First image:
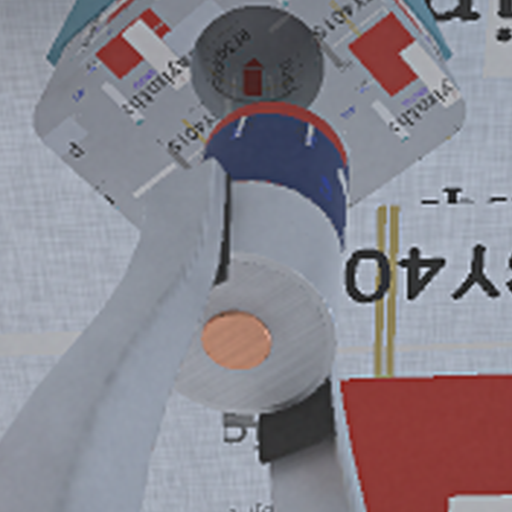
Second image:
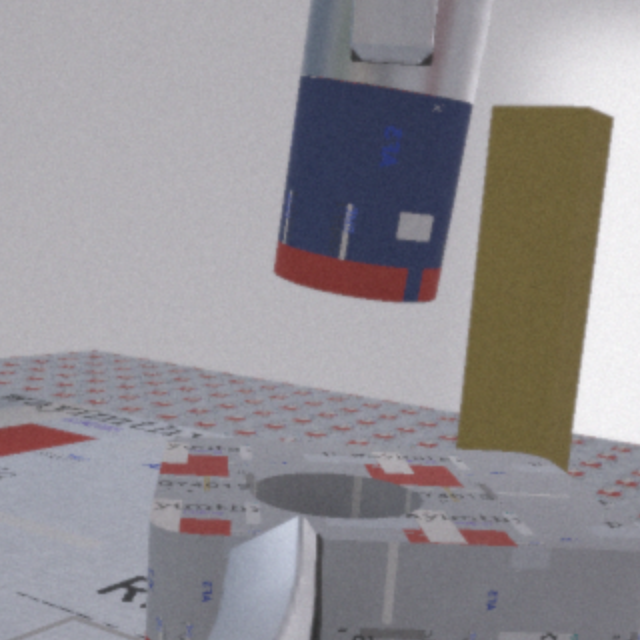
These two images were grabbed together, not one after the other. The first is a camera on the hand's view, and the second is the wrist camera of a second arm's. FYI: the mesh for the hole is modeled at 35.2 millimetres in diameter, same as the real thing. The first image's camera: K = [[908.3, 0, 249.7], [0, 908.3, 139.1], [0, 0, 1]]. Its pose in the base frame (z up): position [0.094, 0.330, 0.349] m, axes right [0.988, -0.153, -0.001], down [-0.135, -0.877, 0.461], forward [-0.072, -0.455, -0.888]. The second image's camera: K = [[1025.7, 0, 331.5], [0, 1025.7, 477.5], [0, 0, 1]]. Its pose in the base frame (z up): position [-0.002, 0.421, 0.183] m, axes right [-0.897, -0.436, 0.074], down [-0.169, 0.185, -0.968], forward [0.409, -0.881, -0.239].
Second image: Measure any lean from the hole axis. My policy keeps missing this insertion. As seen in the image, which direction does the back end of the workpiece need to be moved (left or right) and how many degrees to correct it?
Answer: Left, 4.9 degrees
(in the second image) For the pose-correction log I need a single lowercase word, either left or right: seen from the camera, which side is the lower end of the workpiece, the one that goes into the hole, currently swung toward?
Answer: left
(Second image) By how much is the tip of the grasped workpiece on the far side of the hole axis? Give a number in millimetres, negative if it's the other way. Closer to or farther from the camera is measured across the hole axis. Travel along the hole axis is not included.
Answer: 7
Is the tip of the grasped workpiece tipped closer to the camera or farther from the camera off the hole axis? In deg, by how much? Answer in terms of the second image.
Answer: 5.5 degrees farther
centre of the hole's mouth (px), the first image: [257, 69]
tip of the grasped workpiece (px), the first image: [274, 168]
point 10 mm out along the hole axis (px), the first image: [257, 85]
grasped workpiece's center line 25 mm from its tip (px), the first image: [262, 225]
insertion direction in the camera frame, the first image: [0.00, -0.46, 0.89]
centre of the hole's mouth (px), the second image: [336, 494]
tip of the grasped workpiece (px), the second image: [354, 285]
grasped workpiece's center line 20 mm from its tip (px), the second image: [371, 182]
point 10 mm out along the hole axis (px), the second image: [340, 446]
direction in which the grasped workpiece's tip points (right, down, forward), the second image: [-0.16, 0.93, 0.33]
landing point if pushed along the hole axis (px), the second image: [339, 485]
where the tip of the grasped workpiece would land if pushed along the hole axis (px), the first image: [271, 91]
